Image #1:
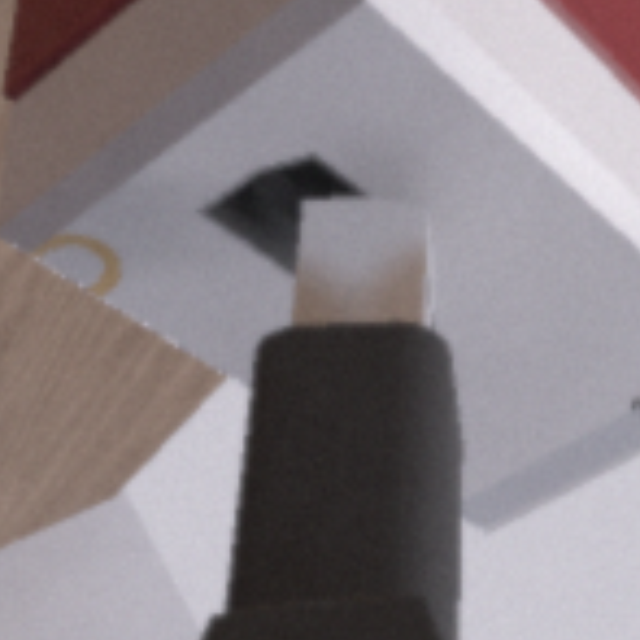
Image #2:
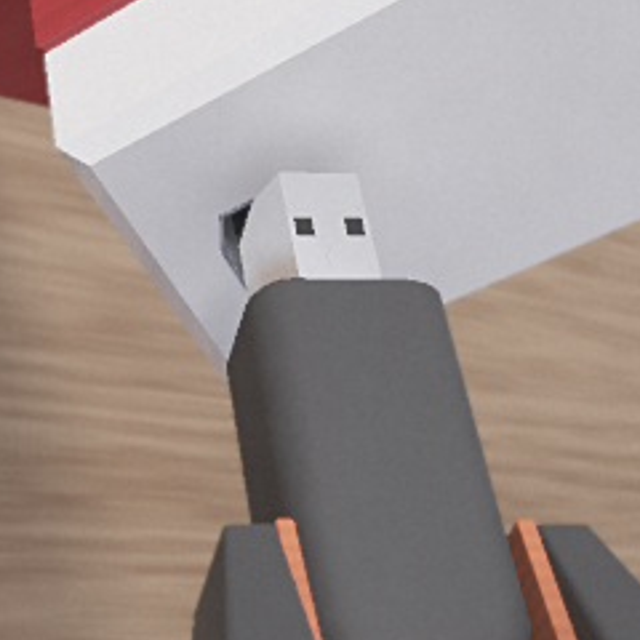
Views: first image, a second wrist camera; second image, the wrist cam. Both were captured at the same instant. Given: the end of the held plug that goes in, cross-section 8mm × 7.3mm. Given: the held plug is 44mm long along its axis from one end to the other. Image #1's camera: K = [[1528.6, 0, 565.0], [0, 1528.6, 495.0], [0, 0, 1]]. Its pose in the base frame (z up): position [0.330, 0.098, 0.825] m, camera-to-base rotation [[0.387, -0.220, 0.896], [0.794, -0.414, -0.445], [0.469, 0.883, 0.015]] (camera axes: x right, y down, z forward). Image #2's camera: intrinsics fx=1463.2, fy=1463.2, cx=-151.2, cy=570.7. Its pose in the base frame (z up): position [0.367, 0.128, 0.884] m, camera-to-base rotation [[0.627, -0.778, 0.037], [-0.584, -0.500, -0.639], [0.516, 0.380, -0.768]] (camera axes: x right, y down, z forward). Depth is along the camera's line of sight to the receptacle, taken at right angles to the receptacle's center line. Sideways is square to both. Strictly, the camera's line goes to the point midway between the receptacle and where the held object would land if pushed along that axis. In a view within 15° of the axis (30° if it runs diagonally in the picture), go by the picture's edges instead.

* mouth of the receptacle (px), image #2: (281, 232)
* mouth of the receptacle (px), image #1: (301, 216)
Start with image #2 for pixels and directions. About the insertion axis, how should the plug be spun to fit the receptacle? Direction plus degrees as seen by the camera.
CCW 36°
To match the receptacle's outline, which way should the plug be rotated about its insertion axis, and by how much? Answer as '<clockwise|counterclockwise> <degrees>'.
counterclockwise 36
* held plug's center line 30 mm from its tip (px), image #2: (374, 543)
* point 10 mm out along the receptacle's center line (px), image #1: (303, 337)
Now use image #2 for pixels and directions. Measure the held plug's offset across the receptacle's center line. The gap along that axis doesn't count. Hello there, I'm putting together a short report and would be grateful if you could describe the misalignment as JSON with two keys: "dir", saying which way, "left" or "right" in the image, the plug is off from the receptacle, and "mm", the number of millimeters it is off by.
{"dir": "right", "mm": 2.0}
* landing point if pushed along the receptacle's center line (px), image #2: (297, 186)
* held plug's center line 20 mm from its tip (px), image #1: (356, 508)
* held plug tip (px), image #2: (303, 208)
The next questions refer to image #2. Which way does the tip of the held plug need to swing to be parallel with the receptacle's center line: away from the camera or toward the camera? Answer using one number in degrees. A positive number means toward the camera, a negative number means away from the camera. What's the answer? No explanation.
-4
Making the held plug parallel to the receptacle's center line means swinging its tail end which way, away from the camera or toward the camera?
toward
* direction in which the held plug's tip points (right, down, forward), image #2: [0.02, -0.84, 0.54]
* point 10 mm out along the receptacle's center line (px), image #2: (304, 320)
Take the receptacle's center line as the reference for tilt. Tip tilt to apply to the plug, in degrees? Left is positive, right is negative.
+2°
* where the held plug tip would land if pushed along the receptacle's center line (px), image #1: (371, 212)
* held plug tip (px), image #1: (373, 242)
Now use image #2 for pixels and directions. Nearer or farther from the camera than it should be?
nearer
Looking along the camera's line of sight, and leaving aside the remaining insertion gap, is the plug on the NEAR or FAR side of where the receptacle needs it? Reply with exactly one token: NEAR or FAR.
NEAR
